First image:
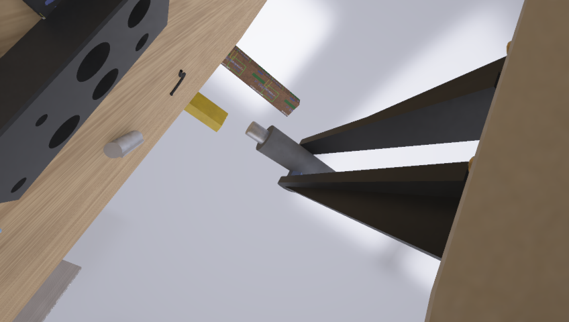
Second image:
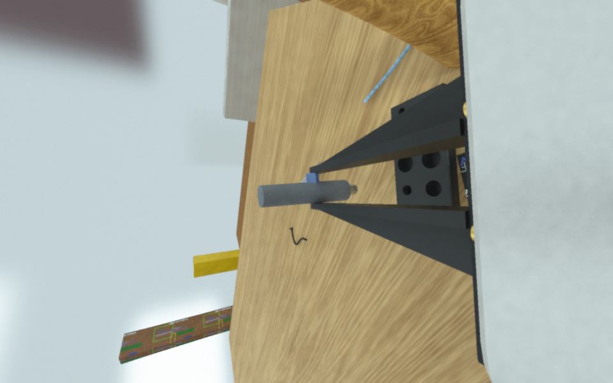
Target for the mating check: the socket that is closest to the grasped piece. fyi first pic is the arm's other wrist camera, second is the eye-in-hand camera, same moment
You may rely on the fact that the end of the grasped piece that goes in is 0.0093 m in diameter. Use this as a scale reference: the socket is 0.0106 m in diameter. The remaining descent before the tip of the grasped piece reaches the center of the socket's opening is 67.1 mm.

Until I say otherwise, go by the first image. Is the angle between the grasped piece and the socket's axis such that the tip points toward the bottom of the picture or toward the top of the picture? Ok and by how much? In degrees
2 deg down
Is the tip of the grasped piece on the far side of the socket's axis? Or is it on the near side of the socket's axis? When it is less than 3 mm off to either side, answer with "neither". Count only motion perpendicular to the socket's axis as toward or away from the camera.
neither
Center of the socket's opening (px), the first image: [142, 42]
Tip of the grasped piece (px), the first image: [249, 127]
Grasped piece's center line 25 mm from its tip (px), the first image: [283, 150]
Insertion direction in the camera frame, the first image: [-0.76, -0.54, -0.36]
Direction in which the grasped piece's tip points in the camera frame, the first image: [-0.78, -0.51, -0.37]
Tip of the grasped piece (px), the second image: [354, 189]
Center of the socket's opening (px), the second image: [406, 190]
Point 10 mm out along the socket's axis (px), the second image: [400, 190]
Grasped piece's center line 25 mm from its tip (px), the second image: [330, 191]
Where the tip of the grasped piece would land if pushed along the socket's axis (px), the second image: [405, 188]
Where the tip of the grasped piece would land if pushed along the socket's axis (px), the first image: [139, 46]
